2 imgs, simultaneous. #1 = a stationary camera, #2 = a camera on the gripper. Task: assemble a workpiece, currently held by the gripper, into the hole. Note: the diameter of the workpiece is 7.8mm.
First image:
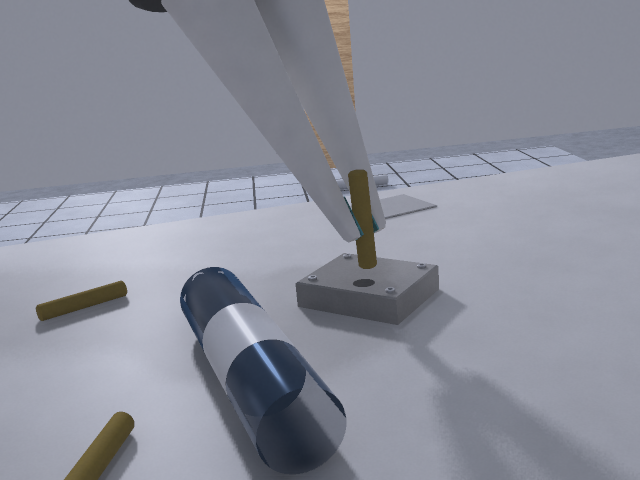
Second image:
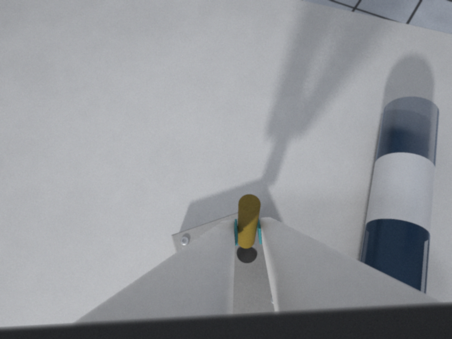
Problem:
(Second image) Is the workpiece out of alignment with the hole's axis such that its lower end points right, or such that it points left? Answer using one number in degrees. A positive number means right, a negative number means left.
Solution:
-3
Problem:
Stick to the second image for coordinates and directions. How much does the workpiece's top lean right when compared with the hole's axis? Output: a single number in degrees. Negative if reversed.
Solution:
3
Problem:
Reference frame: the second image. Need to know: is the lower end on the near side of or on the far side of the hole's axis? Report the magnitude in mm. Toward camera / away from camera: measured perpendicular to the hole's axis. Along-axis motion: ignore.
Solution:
Far side, 3 mm
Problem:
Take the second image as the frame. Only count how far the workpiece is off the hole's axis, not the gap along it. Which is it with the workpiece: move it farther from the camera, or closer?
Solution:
Move it closer to the camera, 3 mm.
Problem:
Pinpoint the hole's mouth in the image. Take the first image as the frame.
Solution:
(363, 282)
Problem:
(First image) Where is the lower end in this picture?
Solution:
(368, 266)
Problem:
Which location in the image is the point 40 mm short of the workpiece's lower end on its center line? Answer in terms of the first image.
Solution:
(357, 174)
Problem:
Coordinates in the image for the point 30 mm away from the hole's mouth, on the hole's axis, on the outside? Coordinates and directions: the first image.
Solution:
(359, 215)
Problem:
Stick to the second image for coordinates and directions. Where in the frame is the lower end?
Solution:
(245, 240)
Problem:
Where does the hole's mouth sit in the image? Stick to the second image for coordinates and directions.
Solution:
(246, 252)
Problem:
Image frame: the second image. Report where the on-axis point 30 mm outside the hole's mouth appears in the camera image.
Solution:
(244, 231)
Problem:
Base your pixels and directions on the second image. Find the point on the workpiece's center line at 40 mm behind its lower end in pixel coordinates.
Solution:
(249, 204)
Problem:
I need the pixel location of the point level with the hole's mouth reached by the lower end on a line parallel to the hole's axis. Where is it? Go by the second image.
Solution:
(246, 245)
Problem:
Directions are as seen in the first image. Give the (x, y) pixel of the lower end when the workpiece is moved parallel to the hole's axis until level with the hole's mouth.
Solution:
(369, 284)
